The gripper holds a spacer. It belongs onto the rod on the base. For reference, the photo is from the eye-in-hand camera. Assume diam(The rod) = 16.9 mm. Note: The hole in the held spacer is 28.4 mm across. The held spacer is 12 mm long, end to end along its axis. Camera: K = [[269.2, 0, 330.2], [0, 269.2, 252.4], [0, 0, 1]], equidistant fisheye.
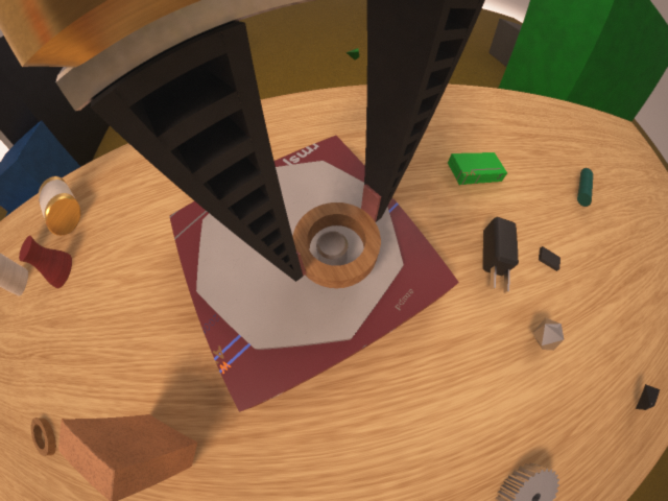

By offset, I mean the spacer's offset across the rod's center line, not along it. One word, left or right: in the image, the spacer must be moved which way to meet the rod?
left

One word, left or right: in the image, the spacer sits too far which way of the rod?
right

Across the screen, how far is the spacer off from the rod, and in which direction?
2 mm to the right

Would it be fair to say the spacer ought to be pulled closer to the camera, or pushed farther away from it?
pushed

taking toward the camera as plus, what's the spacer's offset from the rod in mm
+4 mm

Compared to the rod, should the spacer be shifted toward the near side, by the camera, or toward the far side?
Toward the far side, 4 mm.
